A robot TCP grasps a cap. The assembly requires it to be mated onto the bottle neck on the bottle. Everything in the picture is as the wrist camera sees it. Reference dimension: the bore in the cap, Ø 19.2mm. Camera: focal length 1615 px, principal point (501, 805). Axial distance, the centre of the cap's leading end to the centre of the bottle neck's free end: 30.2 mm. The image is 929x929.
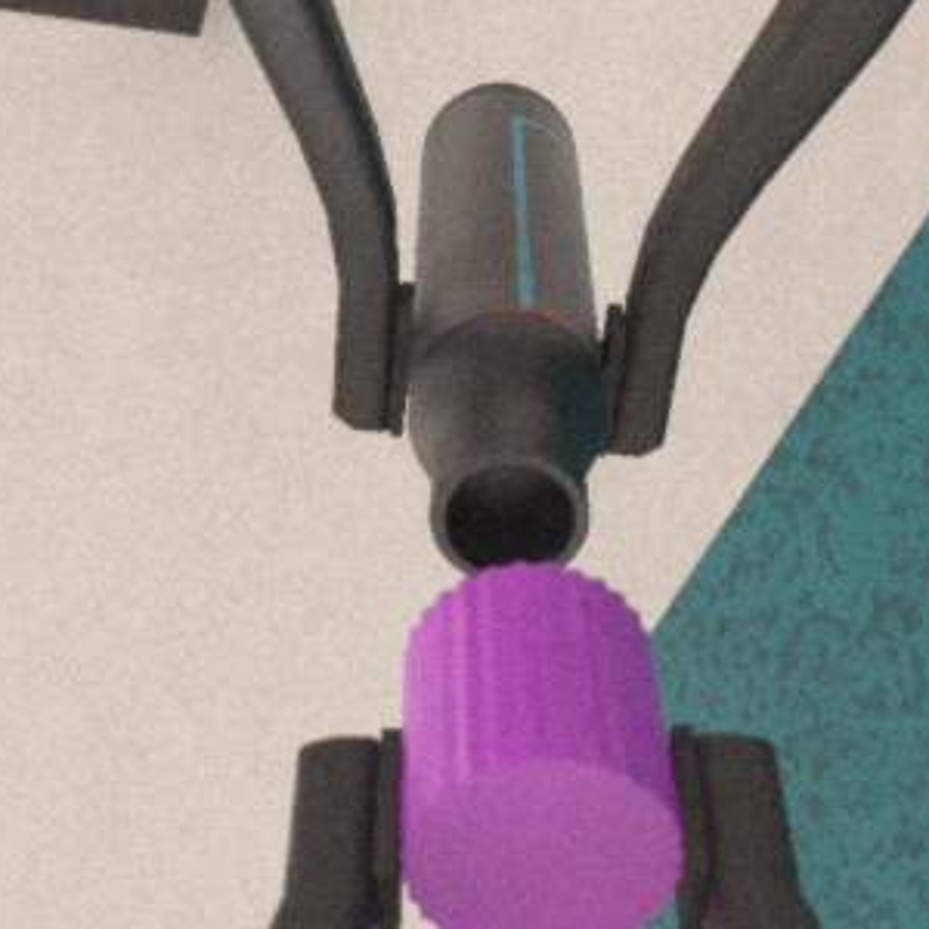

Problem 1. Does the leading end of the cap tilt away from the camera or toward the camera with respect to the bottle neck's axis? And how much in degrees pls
0°
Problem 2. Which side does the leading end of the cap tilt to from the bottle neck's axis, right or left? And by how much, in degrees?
left, 1°
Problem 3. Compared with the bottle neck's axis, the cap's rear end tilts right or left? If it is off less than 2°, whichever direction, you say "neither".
neither
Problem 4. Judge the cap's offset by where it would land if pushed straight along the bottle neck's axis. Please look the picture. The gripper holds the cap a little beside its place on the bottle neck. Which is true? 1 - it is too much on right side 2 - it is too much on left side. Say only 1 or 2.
1
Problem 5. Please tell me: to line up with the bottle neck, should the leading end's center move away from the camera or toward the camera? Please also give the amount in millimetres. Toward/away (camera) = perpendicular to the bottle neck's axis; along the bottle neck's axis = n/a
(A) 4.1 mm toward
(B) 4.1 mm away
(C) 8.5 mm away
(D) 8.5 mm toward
B
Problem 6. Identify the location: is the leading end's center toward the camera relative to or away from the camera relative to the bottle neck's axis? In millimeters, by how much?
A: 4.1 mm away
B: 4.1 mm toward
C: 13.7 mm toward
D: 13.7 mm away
B
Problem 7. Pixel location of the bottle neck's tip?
(509, 521)
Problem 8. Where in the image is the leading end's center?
(527, 665)
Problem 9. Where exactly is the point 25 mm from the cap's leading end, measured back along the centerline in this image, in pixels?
(541, 856)
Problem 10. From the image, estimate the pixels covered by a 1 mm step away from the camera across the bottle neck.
7.9
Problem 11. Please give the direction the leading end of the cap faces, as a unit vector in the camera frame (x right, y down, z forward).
[-0.03, -0.68, 0.73]
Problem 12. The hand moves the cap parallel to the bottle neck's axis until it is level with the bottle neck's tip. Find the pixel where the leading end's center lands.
(521, 488)
